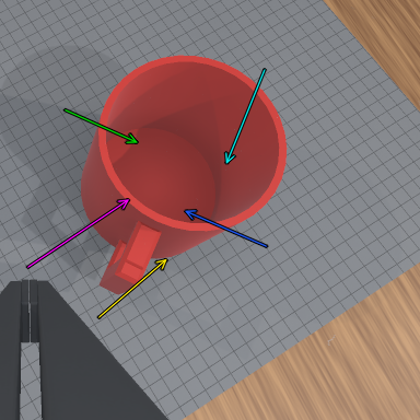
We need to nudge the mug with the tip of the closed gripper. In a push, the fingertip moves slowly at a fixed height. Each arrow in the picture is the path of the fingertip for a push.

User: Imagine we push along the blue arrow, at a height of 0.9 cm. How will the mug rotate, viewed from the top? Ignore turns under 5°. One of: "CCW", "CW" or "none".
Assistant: none
